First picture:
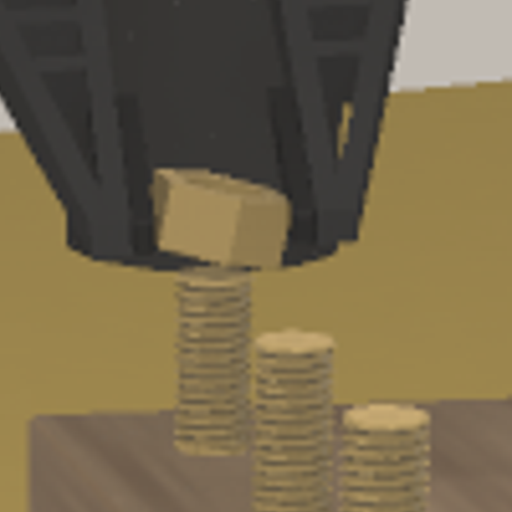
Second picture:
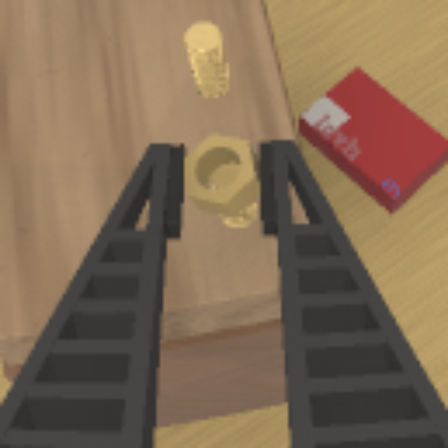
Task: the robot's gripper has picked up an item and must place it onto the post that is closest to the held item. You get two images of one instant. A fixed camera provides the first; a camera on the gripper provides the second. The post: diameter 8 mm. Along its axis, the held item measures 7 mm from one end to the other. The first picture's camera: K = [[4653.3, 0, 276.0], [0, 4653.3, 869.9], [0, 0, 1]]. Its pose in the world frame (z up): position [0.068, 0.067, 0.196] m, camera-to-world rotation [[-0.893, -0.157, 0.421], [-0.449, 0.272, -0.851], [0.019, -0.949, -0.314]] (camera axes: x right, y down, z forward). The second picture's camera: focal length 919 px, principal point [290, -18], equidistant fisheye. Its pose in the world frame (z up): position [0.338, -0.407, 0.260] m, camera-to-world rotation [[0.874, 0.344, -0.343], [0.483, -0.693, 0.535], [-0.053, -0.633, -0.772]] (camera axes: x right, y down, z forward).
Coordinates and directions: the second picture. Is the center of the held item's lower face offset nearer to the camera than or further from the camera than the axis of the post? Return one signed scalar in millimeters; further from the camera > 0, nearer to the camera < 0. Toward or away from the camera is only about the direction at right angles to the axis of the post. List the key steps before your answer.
The second picture: leading end at [229, 184], post at [228, 171]
The first picture: leading end at [210, 251], post at [214, 273]
Let g be the gap along the axis, d the offset away from the second picture's camera, and s the offset to the right in the second picture
s ≈ -0.5 mm
In the second picture it looks -2.4 mm out along the axis: 0.48 g + 0.88 d = -2.4
In the first picture it looks 2.2 mm out along the axis: 0.98 g - 0.18 d - 0.05 s = 2.2
Solving: g = 1.6 mm, d = -3.6 mm
=> -3.6

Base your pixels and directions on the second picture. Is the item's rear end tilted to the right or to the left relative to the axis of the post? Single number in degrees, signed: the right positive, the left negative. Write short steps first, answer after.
Leading end at [229, 184]
10 mm back along its center line: [212, 160]
If it were straight, that would be at [222, 158]
The difference has a component of 10.6 px to the left
At about 5.64 px/mm, that's 10.6 / 5.64 = 1.9 mm
Its rear end leans asin(1.9 / 10) = 11° that way, so its leading end points to the right
=> -11
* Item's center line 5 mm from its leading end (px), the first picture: [220, 203]
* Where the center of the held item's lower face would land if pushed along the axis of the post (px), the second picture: [229, 187]
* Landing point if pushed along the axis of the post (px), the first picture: [210, 266]

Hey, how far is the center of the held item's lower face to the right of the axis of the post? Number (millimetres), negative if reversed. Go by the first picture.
-0.5
